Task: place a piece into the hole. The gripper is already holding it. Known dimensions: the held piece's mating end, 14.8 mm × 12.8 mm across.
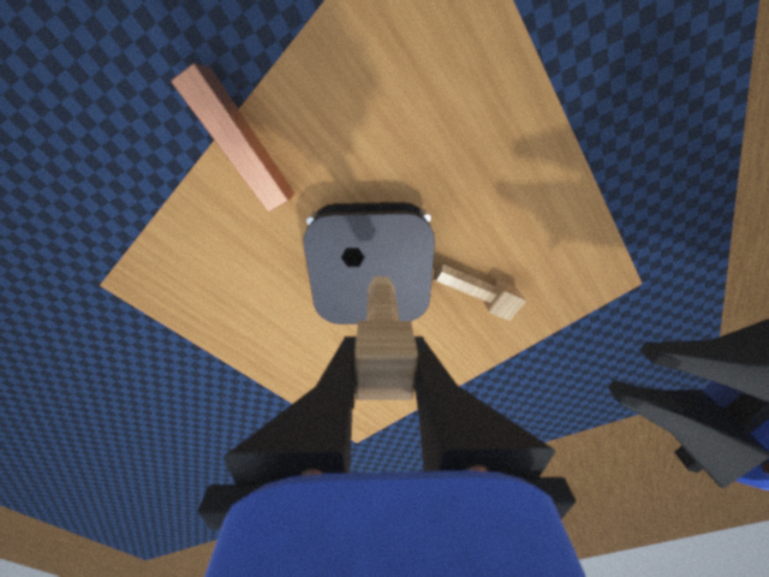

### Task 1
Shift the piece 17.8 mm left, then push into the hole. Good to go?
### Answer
Not yet. Tilt the piece's back end 4 deg farther from the camera, pivoting on its leading end. Roll it 3 deg counterclockwise, as seen from its back end. Then make that move, and push it straight in.
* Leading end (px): (381, 286)
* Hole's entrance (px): (353, 257)
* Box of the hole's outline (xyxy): [341, 247, 364, 267]
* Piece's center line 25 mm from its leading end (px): (382, 310)
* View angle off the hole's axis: 25 deg
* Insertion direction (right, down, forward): [-0.03, -0.52, 0.86]
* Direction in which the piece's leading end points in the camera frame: [-0.03, -0.46, 0.89]
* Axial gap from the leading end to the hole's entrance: 36.1 mm
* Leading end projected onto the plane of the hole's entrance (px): (380, 258)
